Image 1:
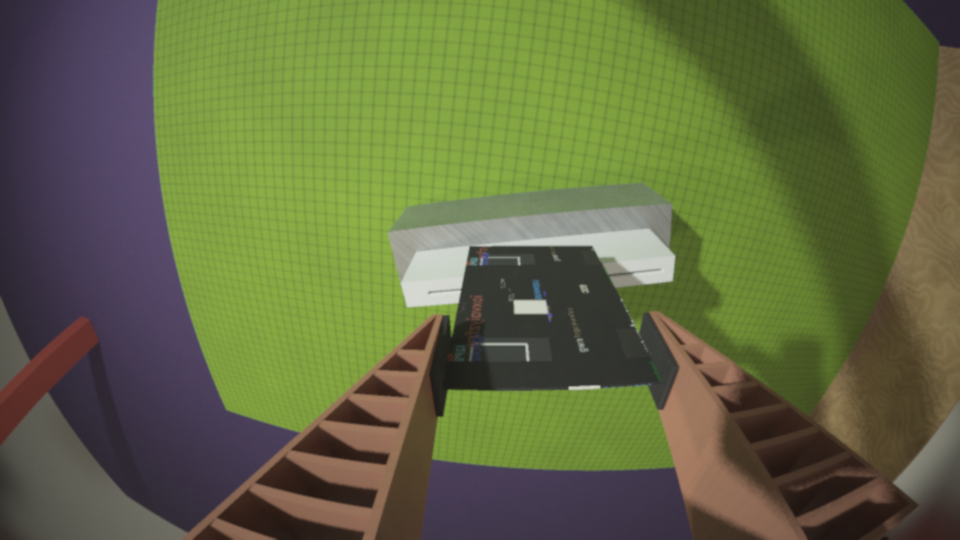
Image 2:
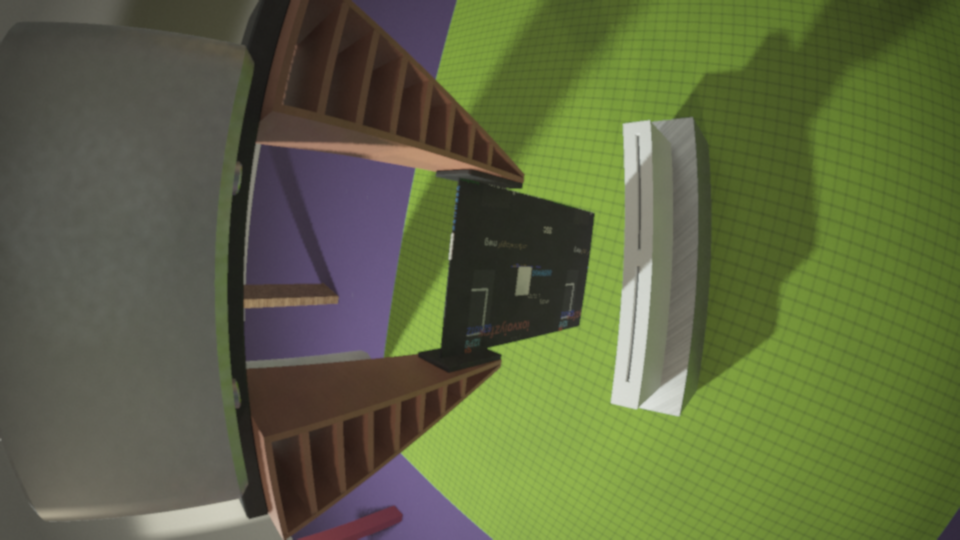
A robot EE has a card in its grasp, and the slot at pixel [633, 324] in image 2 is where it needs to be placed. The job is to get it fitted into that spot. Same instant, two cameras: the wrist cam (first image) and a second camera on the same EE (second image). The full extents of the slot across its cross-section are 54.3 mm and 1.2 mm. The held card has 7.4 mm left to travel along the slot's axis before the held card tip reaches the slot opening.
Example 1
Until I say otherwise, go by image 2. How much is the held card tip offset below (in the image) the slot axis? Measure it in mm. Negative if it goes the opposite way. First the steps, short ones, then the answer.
Leading end at x=587, y=270, slot at x=633, y=324
Gap along the axis ≈ 7.4 mm
Pushed straight in, it lands at x=594, y=270
Its miss has a component of 60.3 px toward the top of the picture
Scale that way ≈ 2.12 px/mm
Offset = 60.3 / 2.12 = 28.4 mm
=> -28.4
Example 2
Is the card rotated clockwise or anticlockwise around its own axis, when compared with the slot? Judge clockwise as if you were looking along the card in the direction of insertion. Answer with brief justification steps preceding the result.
Across its leading end, its midline runs from x=579, y=323 to x=594, y=215
Matched to the slot, that would run from x=584, y=324 to x=589, y=215
So it's rolled about 6° clockwise
=> Clockwise
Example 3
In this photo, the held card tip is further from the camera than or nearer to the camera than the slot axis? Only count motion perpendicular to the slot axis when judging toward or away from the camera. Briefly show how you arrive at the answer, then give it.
Image 2: leading end at x=587, y=270, slot at x=633, y=324
Image 1: leading end at x=531, y=246, slot at x=484, y=288
Let g be the gap along the axis, d the offset away from image 2's camera, and s the offset downward in image 2
s ≈ -28.5 mm
In image 2 it looks 12.0 mm out along the axis: 0.37 g + 0.91 d + 0.2 s = 12.0
In image 1 it looks -19.8 mm out along the axis: 0.49 g - 0.79 d + 0.36 s = -19.8
Solving: g = 7.2 mm, d = 16.5 mm
=> Further
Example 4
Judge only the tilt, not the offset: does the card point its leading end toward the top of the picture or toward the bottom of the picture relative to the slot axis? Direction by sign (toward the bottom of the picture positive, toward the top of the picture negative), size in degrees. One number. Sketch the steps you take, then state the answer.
Leading end at x=587, y=270
50 mm back along its center line: x=523, y=270
If it were straight, that would be at x=523, y=270
The difference has a component of 0.0 px toward the bottom of the picture
At about 2.76 px/mm, that's 0.0 / 2.76 = 0.0 mm
Its rear end leans asin(0.0 / 50) = 0° that way
=> 0
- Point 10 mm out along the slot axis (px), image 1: x=483, y=299
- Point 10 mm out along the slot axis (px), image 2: x=626, y=327
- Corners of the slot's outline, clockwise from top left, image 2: x=636, y=268, x=639, y=268, x=629, y=378, x=626, y=378
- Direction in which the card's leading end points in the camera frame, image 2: [0.69, 0.00, 0.72]
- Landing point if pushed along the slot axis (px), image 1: x=530, y=239
